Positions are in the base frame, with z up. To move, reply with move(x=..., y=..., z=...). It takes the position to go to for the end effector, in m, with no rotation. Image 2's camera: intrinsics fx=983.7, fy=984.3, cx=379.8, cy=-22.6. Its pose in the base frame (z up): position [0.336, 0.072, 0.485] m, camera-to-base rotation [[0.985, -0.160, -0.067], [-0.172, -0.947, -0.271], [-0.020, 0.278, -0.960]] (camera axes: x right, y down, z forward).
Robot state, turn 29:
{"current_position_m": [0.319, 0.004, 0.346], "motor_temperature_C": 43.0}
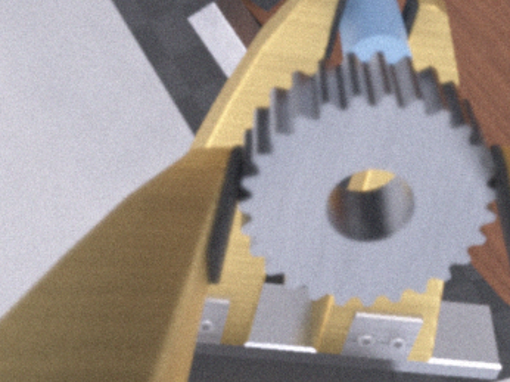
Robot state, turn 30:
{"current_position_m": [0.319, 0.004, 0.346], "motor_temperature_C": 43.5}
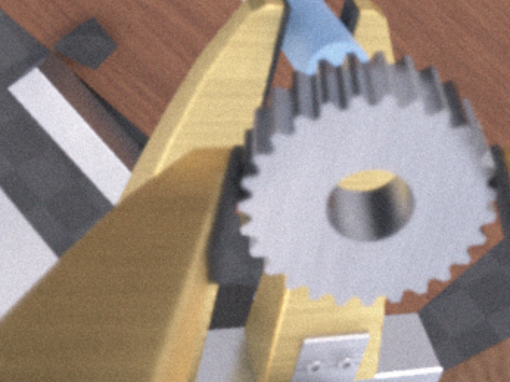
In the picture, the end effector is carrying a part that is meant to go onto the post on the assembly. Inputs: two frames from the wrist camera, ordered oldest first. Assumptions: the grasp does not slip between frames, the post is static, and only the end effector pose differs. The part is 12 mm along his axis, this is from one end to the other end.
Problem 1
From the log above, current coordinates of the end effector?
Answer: [0.319, 0.004, 0.346]
